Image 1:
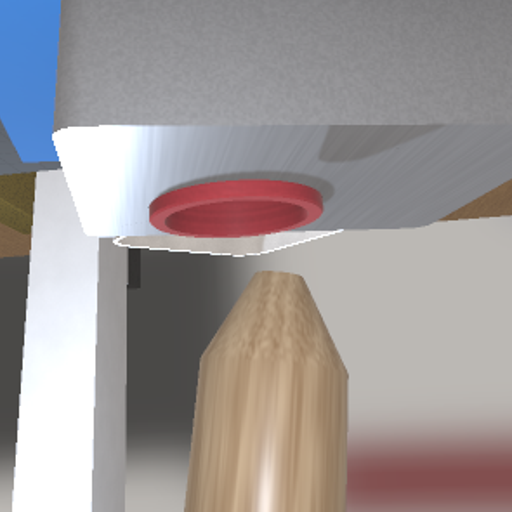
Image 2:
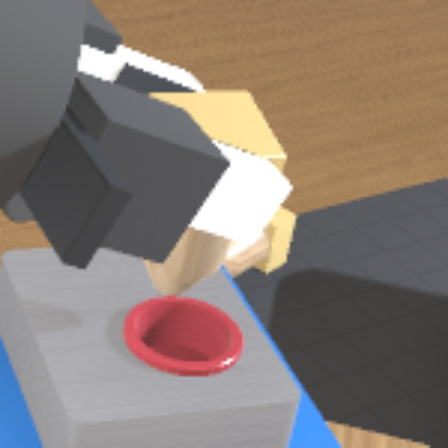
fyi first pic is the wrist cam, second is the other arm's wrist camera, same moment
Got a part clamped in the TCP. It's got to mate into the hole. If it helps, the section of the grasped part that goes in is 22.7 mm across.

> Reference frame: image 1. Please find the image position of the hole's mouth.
(236, 219)

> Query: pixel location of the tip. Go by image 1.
(279, 275)

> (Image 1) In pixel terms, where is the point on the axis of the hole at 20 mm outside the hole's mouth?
(244, 343)

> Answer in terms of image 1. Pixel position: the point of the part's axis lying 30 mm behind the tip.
(265, 490)

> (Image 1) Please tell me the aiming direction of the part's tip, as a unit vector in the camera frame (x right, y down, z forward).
[0.10, -0.90, 0.42]

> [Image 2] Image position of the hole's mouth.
(183, 330)

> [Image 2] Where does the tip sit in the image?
(169, 285)

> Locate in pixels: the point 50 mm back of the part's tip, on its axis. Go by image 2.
(216, 127)

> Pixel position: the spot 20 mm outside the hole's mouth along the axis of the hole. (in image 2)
(196, 265)

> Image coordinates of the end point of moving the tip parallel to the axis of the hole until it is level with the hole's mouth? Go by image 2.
(163, 317)

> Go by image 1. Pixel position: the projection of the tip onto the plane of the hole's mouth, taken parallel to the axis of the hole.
(273, 214)

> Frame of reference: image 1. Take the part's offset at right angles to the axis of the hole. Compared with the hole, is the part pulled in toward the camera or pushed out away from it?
Pulled in

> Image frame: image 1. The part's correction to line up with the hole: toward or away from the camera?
Away

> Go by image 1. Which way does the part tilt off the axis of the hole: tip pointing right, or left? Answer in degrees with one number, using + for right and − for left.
9

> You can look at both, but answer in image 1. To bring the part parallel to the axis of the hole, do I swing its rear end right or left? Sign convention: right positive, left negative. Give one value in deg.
9
